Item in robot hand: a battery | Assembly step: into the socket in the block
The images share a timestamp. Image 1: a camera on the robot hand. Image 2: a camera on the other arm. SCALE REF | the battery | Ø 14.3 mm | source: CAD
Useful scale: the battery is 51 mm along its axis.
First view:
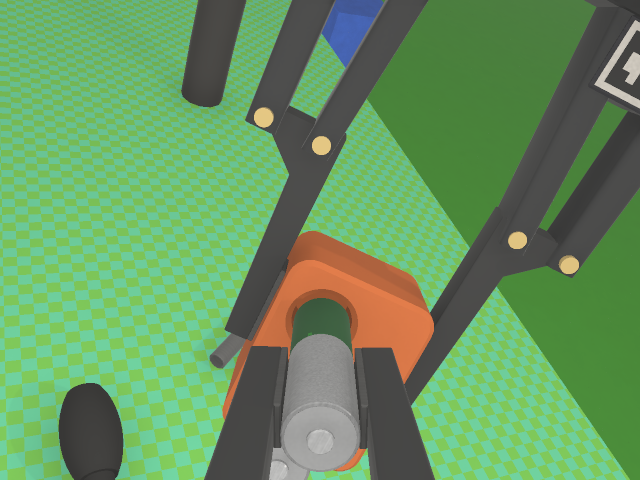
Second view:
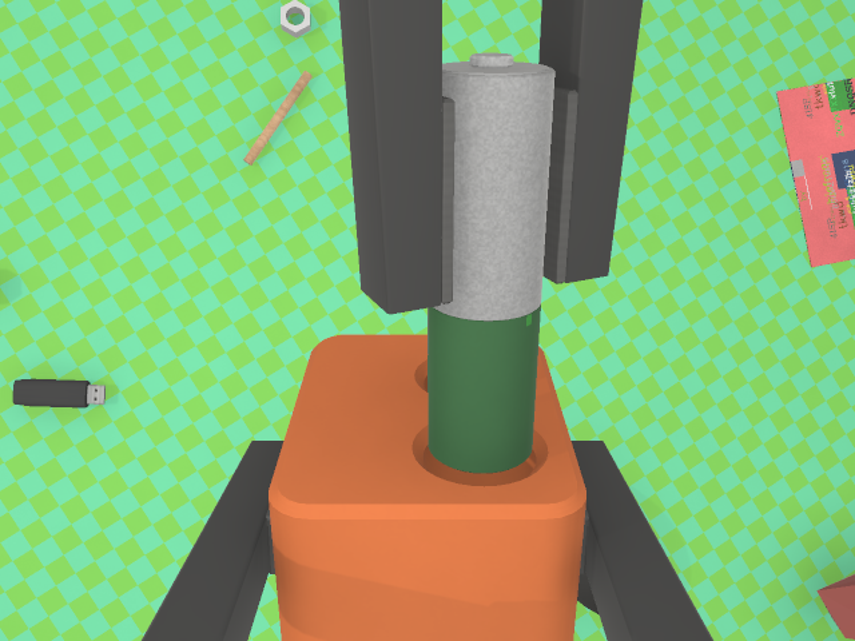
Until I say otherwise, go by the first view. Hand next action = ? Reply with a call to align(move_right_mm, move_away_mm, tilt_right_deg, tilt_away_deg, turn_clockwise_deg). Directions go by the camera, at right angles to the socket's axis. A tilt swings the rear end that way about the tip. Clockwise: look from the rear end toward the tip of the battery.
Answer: align(0.0, 0.0, 0, 0, 0)
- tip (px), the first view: [321, 323]
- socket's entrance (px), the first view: [321, 323]
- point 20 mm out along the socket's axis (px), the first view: [321, 359]
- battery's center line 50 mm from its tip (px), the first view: [320, 438]
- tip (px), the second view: [479, 446]
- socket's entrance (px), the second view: [479, 447]
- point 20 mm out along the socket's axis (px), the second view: [483, 312]
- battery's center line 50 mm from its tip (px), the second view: [491, 66]
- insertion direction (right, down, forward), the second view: [0.00, 0.92, 0.39]
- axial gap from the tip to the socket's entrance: 0.2 mm
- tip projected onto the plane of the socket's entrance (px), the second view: [479, 447]
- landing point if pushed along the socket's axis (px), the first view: [321, 323]

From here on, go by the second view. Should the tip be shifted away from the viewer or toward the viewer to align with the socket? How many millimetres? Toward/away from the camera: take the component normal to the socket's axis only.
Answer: 0.0 mm

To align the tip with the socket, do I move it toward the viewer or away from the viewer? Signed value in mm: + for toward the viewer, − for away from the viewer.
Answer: 0.0
